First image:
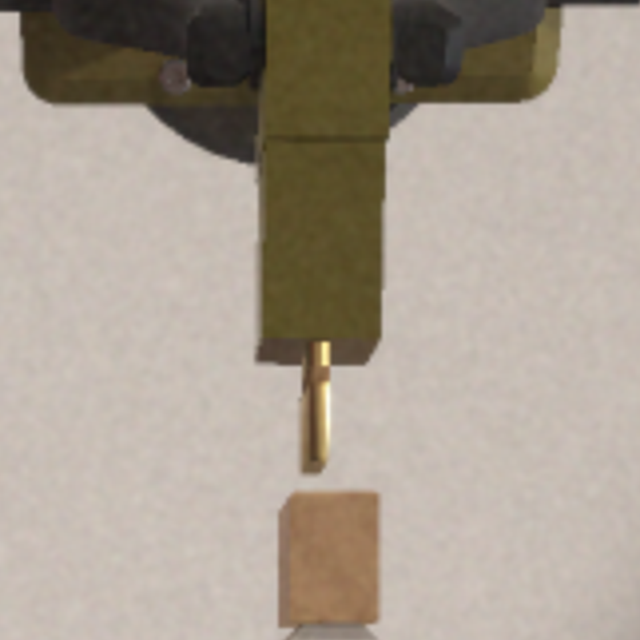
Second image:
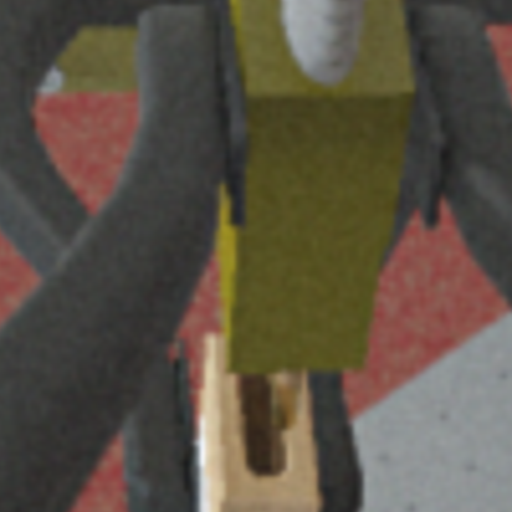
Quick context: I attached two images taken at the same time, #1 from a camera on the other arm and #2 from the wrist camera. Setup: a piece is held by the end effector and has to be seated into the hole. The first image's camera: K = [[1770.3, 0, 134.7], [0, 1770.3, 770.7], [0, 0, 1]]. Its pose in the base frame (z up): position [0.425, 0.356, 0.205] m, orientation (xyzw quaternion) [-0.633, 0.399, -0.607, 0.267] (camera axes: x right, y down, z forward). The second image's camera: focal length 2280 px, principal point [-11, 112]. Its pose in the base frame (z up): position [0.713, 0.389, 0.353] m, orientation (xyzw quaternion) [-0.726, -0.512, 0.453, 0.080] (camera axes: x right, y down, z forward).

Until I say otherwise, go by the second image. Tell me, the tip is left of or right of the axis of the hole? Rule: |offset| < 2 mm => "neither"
neither

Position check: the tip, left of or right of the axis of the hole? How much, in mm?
1.1 mm right

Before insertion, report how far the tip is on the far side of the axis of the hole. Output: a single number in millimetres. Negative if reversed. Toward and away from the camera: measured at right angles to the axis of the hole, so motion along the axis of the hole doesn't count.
+2.0

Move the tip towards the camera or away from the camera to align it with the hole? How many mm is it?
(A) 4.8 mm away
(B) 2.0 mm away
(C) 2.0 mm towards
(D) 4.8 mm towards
C

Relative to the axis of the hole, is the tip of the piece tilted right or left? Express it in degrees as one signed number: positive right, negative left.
+1
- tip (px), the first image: [313, 468]
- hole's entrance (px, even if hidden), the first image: [326, 499]
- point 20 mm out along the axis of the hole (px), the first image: [327, 283]
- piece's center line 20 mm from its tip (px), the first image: [317, 250]
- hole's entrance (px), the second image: [262, 414]
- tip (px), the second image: [281, 378]
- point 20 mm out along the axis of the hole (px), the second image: [282, 270]
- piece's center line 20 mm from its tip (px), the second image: [297, 232]
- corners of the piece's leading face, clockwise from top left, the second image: [265, 328], [287, 328], [296, 429], [274, 429]
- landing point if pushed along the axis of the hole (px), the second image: [278, 396]
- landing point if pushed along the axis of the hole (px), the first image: [313, 497]
